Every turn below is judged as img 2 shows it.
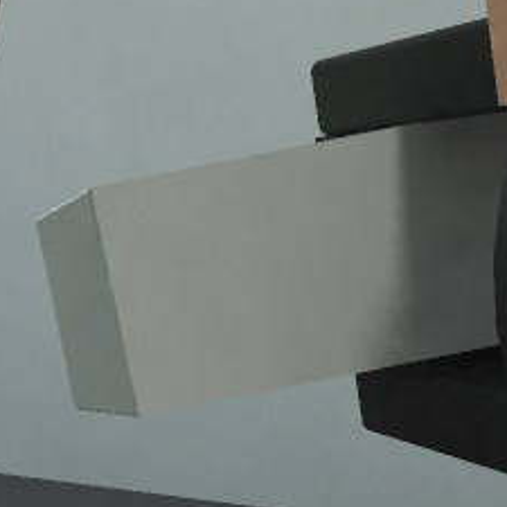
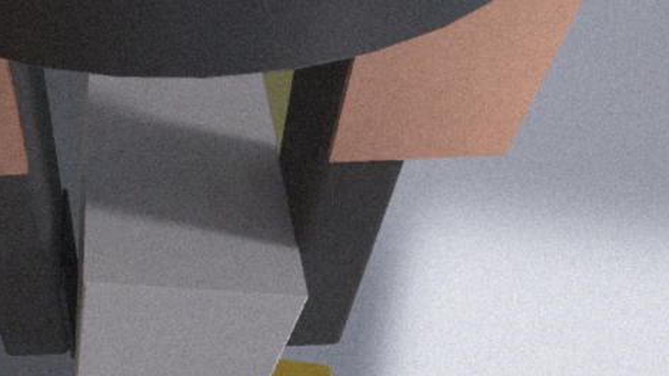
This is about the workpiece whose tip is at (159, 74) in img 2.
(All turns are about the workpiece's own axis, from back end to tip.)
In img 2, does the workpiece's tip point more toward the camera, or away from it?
Away
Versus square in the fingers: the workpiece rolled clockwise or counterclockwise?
Clockwise
